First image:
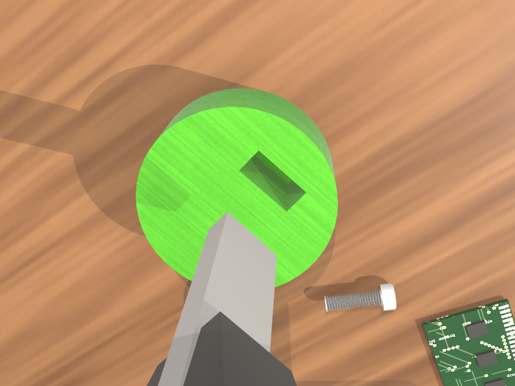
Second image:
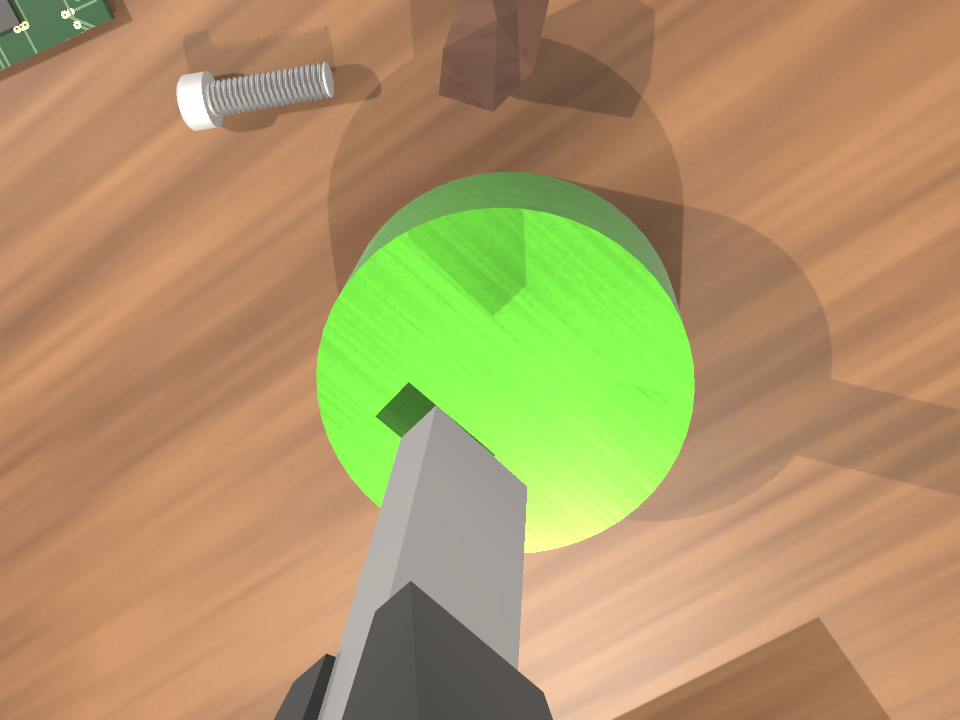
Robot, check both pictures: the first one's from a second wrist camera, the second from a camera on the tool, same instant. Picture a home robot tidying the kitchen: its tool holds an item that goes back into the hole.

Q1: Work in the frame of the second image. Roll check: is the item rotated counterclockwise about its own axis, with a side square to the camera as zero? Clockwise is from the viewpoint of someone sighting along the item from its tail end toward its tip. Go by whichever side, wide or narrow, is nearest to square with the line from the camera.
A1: no
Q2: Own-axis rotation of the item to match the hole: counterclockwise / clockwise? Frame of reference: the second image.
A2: counterclockwise
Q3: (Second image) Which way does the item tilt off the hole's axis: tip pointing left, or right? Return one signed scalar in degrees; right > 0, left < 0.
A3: 0
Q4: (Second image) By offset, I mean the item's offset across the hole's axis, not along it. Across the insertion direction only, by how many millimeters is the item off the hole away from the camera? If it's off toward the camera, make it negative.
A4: -9.2 mm
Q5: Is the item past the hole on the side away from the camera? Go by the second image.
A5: No
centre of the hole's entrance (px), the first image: [272, 181]
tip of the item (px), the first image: [243, 242]
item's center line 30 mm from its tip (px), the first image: [230, 306]
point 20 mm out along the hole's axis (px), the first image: [269, 209]
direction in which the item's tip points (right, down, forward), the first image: [0.07, -0.38, 0.92]
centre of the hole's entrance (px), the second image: [435, 435]
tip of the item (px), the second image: [464, 462]
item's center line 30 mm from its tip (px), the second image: [444, 582]
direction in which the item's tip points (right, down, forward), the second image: [0.07, -0.38, 0.92]
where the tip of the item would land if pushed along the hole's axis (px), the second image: [476, 392]
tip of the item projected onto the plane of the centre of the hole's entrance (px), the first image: [250, 205]
